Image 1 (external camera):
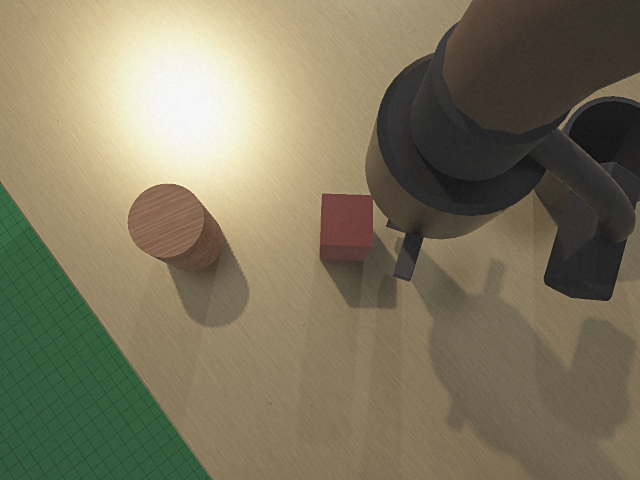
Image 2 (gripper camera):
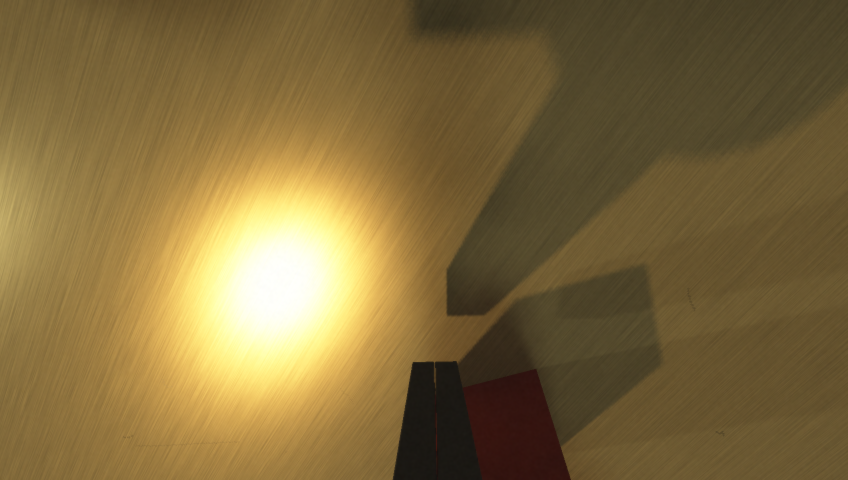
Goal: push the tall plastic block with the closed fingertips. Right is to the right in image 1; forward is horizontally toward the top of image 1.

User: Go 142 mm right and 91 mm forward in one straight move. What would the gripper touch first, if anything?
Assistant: The cup
